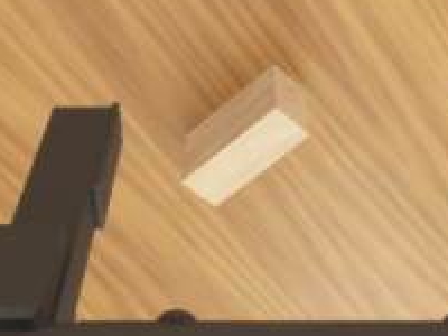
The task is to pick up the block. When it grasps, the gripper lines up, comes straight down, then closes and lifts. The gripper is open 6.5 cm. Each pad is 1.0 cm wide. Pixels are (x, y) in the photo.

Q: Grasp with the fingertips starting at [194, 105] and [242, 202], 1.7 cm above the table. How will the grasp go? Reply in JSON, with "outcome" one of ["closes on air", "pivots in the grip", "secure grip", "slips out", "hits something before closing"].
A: {"outcome": "secure grip"}
